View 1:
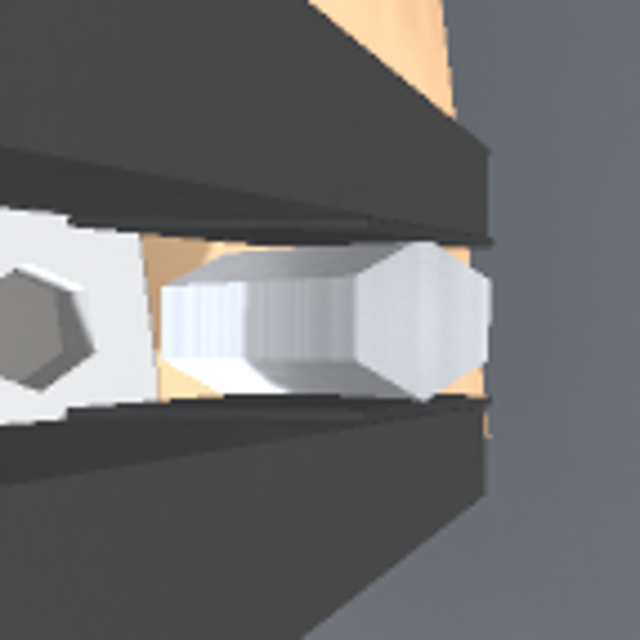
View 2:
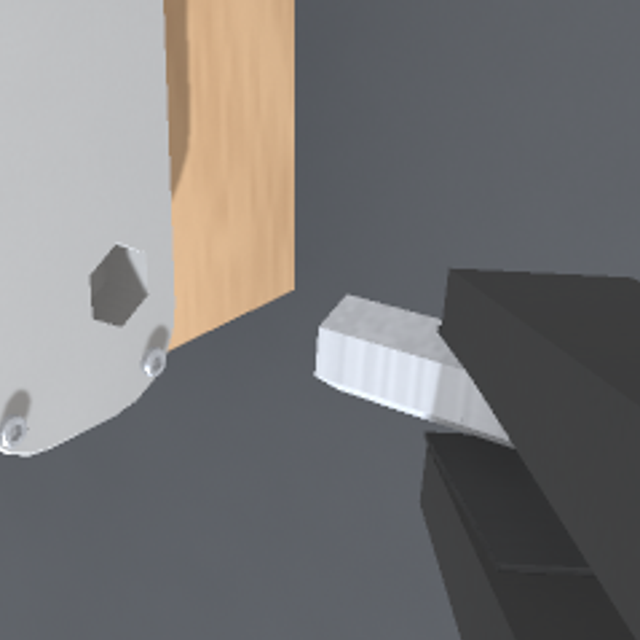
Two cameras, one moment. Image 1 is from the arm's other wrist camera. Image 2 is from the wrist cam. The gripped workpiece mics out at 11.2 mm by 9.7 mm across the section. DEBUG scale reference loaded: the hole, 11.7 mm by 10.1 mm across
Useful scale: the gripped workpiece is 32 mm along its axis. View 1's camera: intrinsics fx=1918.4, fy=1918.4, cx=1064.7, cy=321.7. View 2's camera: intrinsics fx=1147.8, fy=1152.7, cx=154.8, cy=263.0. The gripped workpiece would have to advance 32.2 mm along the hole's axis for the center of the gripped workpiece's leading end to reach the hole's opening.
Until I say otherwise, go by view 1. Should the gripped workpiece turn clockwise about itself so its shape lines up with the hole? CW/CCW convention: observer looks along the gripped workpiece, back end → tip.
no

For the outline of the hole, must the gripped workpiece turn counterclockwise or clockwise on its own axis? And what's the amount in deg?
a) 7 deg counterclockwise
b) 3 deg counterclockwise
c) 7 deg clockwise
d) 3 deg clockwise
a

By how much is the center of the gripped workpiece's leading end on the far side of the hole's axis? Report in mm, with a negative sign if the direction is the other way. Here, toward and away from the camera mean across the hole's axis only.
+3.2

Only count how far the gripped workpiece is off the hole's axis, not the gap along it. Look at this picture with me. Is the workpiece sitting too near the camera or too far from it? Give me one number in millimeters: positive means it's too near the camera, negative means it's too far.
-3.2 mm

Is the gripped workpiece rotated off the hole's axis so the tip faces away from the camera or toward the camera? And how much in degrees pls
0 deg

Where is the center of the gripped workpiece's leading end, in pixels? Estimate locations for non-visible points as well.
(224, 323)

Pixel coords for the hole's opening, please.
(32, 327)

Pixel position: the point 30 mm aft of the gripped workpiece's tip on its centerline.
(411, 319)

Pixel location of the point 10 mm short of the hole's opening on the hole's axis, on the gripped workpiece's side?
(75, 327)

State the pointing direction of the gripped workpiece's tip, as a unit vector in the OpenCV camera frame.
[-0.73, 0.01, 0.69]

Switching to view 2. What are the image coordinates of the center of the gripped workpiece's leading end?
(342, 342)

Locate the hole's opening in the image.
(119, 285)

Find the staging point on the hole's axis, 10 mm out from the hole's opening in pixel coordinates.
(177, 303)

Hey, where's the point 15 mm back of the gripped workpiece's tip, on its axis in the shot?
(462, 379)

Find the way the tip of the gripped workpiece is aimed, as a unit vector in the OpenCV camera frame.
[-0.72, -0.21, 0.66]

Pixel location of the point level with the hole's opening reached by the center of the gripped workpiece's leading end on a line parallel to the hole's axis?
(137, 278)

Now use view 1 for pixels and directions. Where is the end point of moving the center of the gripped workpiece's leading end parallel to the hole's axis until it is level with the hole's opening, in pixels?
(70, 324)
